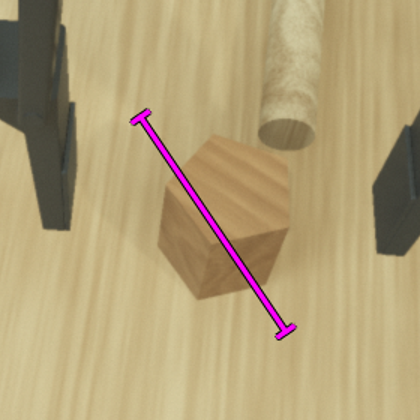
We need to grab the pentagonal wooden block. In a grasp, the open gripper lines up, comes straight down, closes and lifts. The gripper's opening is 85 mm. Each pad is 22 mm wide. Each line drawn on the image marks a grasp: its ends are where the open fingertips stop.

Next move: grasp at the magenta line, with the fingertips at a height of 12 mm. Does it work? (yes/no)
yes
